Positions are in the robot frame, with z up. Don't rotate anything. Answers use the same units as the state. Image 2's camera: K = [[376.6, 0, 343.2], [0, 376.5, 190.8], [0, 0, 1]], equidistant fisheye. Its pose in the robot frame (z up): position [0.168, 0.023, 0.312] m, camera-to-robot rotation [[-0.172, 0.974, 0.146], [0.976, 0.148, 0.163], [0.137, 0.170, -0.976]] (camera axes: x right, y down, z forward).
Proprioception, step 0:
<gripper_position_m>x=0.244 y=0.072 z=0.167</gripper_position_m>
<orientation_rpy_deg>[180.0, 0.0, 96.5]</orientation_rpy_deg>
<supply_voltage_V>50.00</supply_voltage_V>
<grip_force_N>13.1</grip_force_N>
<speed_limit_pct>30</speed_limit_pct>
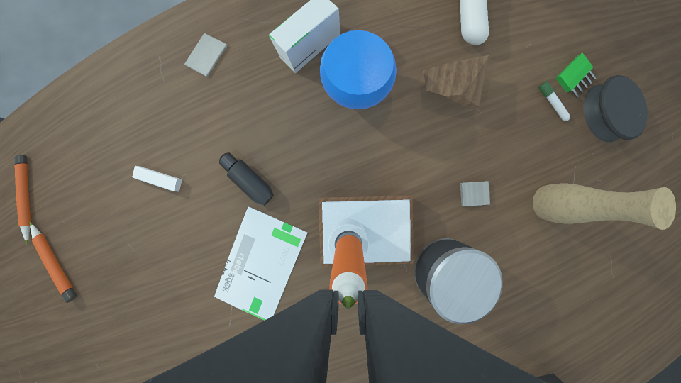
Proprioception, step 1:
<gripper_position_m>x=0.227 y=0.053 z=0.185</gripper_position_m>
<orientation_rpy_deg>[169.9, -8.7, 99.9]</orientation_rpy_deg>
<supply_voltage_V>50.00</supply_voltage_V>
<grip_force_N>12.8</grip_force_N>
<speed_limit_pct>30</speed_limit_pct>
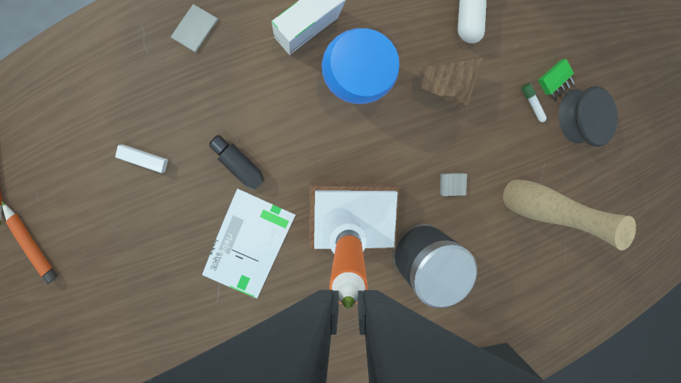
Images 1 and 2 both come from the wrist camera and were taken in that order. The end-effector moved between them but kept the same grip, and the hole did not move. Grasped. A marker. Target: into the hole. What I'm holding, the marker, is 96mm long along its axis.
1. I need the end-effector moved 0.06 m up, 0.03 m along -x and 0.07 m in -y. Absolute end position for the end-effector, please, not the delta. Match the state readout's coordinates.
x=0.197 y=-0.017 z=0.245
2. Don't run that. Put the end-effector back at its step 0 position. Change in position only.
x=0.017 y=0.019 z=-0.018
